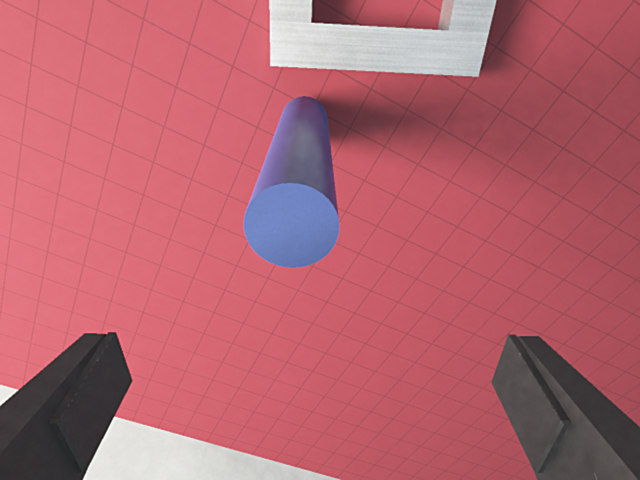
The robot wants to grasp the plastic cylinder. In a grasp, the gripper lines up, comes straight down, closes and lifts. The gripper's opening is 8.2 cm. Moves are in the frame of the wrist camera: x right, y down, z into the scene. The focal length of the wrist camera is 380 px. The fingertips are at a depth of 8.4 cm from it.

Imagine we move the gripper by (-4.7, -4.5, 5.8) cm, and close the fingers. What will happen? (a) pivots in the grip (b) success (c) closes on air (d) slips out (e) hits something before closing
e

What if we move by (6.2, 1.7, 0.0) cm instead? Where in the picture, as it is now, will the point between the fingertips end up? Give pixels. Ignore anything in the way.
(593, 435)
